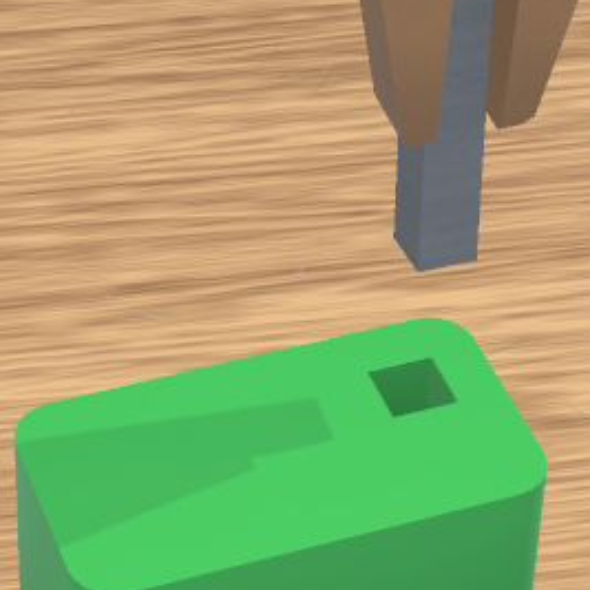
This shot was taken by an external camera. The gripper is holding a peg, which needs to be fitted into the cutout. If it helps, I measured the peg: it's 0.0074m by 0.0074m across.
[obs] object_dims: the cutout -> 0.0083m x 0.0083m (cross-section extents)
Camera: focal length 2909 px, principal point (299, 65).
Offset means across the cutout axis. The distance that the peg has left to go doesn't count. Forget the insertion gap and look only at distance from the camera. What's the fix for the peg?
Move it away from the camera.
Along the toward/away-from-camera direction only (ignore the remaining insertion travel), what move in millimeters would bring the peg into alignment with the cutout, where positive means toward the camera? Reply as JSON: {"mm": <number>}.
{"mm": -1}
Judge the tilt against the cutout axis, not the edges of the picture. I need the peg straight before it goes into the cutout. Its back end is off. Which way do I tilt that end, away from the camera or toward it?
Toward the camera.
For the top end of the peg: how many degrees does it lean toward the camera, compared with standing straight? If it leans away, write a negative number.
-5°
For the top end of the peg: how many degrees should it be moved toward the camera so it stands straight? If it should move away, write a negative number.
+5°
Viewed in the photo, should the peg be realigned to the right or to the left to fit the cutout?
Left
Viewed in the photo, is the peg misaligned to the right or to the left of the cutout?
Right
